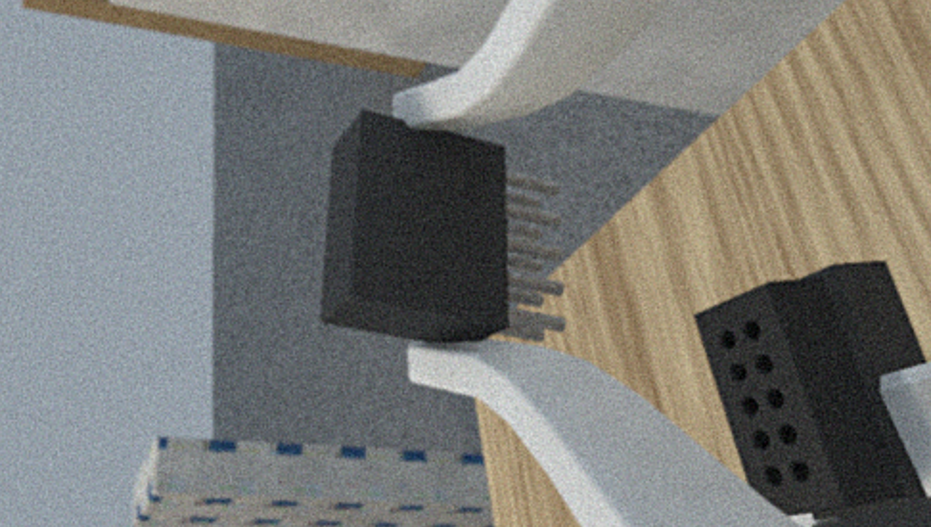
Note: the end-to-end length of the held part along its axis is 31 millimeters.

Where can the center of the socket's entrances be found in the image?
(762, 402)

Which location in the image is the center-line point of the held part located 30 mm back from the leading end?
(350, 217)

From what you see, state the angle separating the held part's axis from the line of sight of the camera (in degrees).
60 degrees

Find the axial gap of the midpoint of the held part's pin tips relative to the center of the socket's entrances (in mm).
31.2 mm

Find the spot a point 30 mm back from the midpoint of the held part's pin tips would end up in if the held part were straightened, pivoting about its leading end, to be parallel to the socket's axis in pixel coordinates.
(351, 273)

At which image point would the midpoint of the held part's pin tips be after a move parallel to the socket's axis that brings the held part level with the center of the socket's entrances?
(722, 250)

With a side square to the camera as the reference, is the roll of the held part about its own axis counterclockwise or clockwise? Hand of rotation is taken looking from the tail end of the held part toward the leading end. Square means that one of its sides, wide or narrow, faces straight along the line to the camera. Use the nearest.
counterclockwise

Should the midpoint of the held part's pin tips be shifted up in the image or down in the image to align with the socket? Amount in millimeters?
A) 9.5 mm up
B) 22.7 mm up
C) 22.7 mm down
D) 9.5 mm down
C

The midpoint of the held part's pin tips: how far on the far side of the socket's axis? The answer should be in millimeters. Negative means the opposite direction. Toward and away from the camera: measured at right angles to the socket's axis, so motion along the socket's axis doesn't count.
2.6

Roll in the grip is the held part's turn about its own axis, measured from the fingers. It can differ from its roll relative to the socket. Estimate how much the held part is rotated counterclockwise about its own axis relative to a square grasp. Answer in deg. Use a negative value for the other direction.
20

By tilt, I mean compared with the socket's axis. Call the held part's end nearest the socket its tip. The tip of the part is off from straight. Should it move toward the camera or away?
away

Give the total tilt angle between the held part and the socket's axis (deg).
15 degrees
